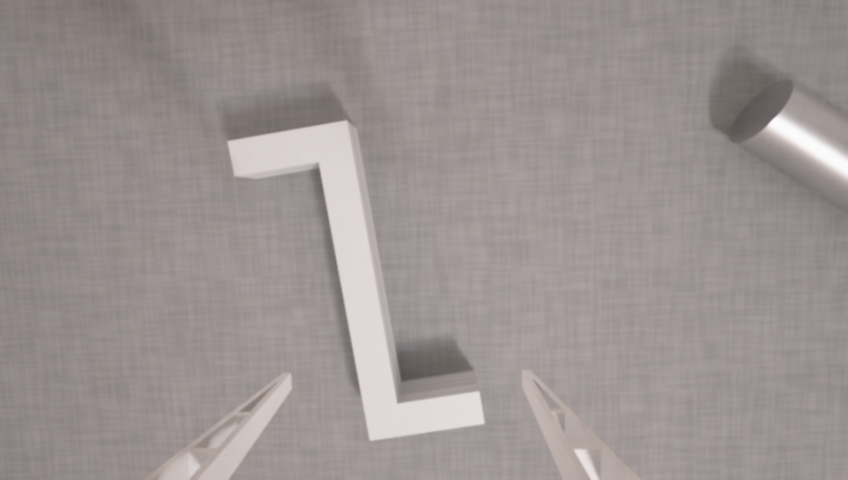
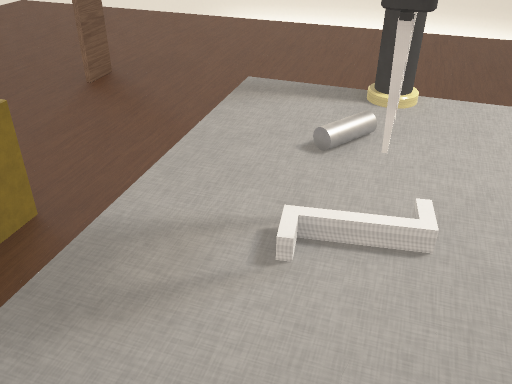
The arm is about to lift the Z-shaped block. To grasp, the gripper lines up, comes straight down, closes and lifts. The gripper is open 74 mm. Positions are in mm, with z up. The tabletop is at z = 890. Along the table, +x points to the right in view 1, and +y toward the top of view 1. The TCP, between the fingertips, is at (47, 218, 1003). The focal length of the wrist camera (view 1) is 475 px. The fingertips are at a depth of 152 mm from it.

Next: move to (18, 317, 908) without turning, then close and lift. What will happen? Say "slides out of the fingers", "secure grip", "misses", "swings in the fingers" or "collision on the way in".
misses
